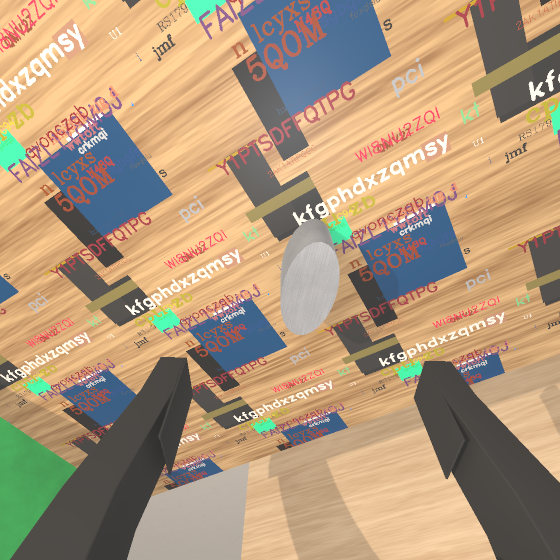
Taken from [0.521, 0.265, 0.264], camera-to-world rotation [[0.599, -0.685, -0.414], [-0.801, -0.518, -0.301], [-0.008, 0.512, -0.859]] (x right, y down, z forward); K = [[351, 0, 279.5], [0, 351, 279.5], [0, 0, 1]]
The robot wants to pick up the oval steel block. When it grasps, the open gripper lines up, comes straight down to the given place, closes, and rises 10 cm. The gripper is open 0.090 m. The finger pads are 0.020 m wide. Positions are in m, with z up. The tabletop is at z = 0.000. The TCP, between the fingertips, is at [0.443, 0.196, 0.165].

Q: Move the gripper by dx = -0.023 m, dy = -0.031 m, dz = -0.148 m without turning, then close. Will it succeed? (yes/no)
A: yes
